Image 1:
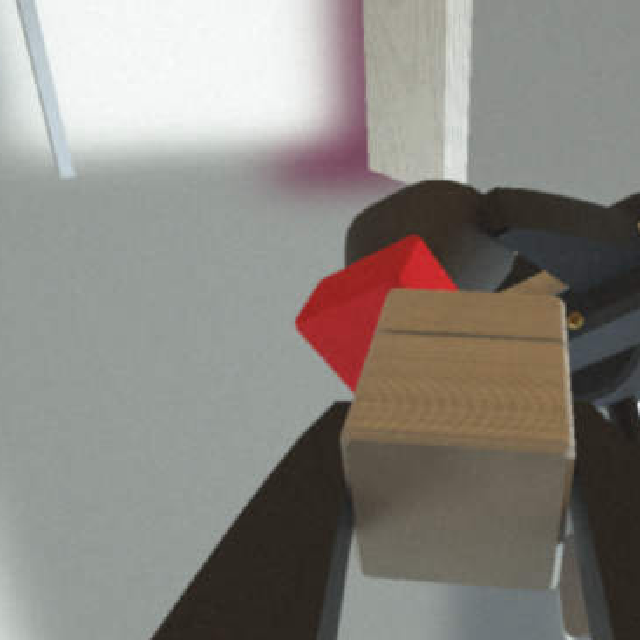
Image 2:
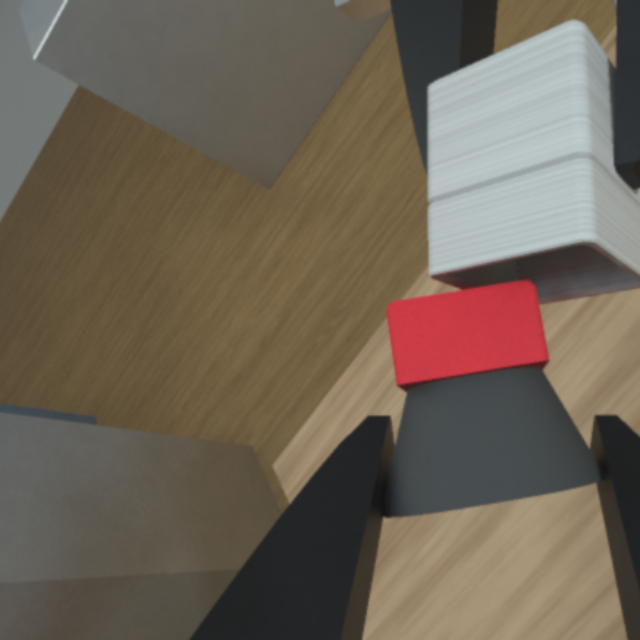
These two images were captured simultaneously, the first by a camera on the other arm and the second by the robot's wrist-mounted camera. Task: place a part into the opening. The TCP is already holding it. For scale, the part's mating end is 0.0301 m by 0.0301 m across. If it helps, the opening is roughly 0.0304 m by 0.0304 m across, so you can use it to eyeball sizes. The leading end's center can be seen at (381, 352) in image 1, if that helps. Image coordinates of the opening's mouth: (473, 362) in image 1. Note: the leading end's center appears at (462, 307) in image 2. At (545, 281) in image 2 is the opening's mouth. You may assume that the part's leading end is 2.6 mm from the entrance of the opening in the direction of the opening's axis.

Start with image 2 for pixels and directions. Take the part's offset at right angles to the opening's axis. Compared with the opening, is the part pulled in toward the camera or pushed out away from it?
Pushed out

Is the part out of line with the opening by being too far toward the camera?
No

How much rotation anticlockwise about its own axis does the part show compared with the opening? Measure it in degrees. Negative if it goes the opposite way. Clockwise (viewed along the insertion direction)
-32.9

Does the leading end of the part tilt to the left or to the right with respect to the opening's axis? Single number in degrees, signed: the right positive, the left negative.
-8.3

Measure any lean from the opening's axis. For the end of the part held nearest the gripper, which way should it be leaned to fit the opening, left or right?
left

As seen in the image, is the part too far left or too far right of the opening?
Too far left

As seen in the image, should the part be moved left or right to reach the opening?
Right
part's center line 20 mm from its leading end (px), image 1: (406, 298)
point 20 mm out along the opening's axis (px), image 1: (479, 310)
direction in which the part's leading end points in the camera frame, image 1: [-0.21, 0.61, -0.77]
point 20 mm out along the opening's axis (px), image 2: (549, 378)
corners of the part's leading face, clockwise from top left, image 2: (388, 302), (531, 278), (522, 312), (407, 330)
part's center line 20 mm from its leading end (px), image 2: (477, 396)
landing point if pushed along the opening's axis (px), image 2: (462, 296)
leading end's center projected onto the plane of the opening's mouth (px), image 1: (379, 359)
